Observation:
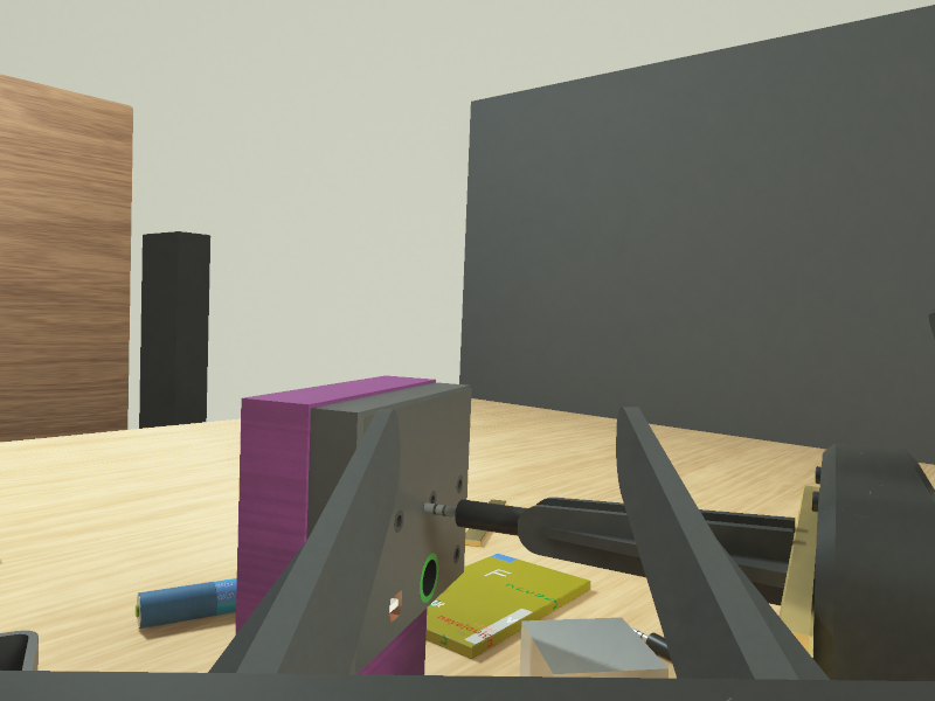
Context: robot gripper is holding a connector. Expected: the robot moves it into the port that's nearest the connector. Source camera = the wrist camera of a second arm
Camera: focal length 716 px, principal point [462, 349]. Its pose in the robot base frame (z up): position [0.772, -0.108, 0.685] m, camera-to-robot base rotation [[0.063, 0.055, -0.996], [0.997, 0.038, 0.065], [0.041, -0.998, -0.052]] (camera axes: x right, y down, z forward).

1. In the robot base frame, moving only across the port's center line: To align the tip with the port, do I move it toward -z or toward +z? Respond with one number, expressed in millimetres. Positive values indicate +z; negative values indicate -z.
0.5
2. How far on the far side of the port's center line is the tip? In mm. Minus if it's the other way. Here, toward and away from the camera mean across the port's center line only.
-7.1
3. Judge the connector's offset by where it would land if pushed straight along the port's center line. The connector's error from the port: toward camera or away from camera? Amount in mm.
Toward camera, 7.1 mm.
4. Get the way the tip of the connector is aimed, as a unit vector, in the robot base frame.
[-0.52, -0.86, -0.04]
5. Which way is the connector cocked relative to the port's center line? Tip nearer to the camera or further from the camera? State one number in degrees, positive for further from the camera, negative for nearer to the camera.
8
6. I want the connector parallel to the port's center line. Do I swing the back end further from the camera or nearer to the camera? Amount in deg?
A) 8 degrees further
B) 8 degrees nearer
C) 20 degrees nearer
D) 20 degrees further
A
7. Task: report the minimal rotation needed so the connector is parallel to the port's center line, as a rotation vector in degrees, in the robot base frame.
[-2, 1, 7]
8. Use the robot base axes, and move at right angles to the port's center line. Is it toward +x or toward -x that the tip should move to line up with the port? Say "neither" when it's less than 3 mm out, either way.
-x
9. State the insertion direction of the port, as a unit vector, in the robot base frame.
[-0.40, -0.91, 0.00]
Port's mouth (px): [432, 500]
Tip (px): [424, 507]
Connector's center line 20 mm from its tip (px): [477, 515]
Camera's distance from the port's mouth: 25.6 cm
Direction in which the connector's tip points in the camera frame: [-0.89, -0.02, 0.46]
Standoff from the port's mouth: 0.3 mm
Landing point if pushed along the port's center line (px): [423, 507]
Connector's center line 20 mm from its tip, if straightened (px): [480, 515]
